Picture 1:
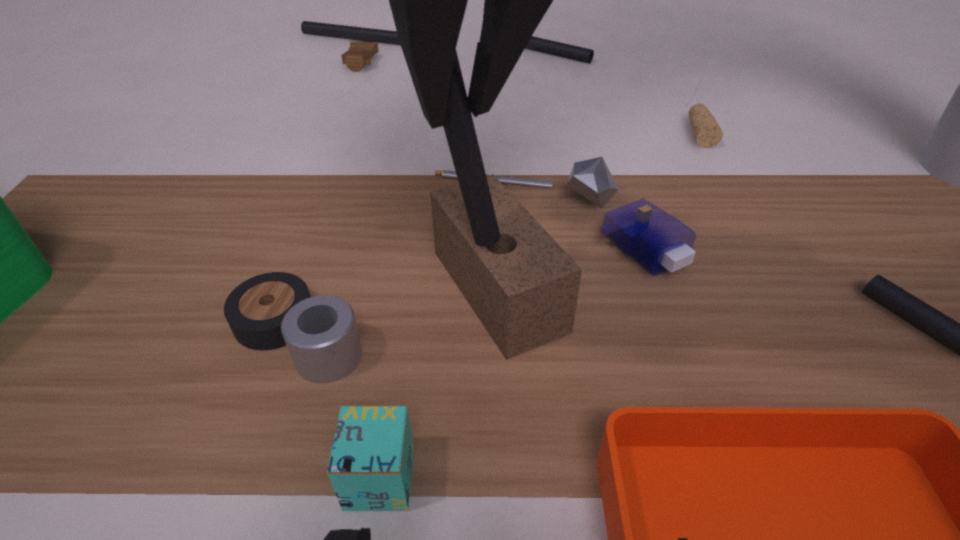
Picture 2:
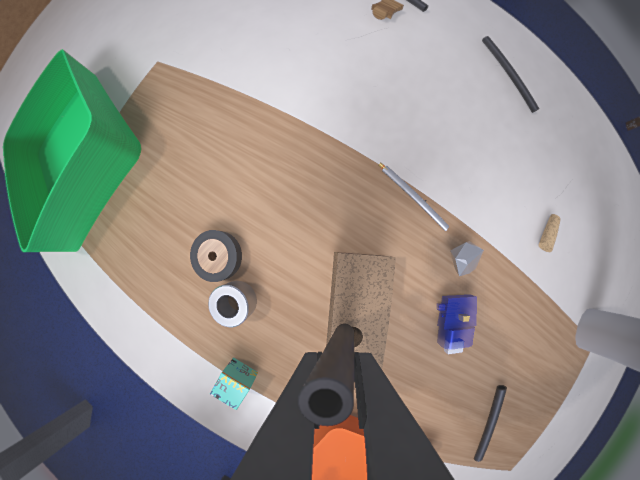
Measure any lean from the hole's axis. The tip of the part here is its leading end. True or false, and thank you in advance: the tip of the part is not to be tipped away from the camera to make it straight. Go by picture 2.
True
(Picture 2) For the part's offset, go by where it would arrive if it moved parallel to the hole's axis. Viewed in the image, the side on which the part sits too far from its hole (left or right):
Left
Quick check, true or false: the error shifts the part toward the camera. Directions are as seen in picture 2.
True
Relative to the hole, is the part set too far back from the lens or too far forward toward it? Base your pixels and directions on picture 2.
Too far forward toward the lens, 5 mm.
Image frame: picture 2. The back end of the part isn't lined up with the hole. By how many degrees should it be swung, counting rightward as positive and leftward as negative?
+4°
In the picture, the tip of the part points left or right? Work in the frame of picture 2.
right
